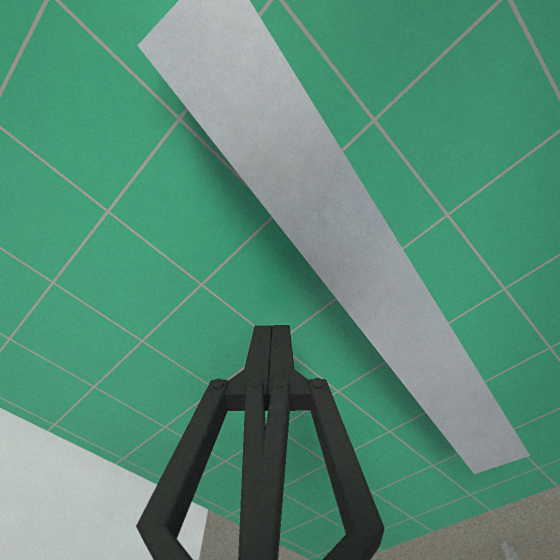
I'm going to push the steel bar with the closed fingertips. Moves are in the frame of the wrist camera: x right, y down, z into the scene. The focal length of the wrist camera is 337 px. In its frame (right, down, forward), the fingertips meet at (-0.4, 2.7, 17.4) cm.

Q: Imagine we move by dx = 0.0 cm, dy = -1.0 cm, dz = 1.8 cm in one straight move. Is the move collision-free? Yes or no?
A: No

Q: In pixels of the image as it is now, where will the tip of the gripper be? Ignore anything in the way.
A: (273, 309)
